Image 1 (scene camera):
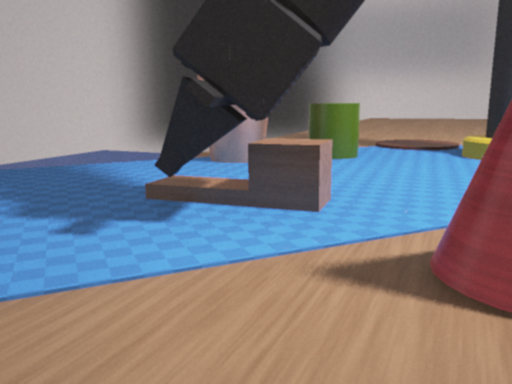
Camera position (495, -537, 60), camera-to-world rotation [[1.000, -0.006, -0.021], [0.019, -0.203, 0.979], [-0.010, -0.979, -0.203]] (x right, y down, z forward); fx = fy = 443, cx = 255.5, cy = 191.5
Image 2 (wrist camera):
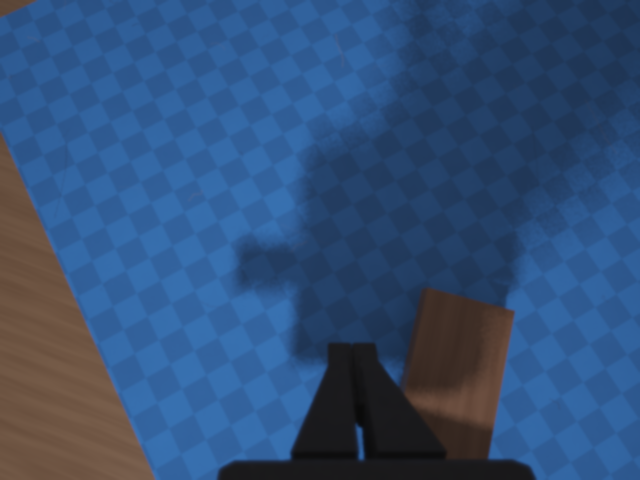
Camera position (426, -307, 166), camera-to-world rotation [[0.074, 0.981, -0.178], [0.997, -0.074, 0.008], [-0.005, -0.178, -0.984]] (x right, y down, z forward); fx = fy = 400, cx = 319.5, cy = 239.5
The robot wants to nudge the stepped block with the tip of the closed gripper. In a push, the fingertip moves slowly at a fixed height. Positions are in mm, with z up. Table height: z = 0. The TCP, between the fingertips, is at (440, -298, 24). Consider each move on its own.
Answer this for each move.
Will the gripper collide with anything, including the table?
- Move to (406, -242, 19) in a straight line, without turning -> No
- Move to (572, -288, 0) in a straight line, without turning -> Yes
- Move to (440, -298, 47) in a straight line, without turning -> No
